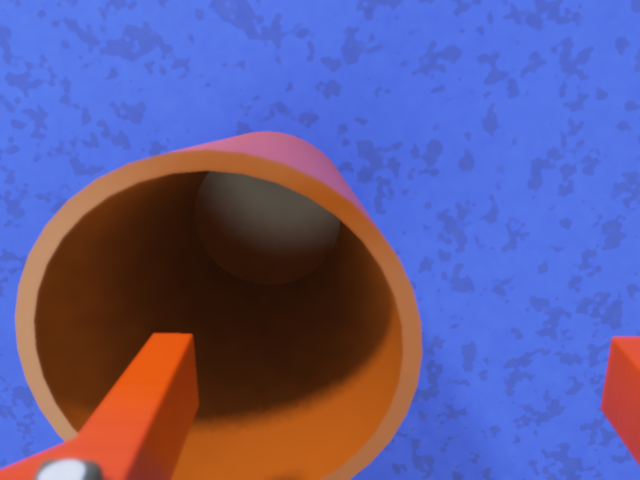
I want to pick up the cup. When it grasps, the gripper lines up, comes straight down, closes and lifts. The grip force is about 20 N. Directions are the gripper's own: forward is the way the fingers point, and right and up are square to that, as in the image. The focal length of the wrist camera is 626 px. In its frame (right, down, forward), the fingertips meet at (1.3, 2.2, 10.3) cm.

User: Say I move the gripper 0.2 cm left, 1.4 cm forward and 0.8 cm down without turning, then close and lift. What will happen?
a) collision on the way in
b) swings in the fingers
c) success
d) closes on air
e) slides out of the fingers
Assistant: c

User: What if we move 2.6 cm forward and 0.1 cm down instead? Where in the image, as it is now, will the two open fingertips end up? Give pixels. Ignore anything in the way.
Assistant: (223, 309) and (552, 311)

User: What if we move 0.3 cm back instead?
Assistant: (192, 380) and (612, 383)

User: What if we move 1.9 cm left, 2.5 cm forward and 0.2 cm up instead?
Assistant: (128, 298) and (461, 300)
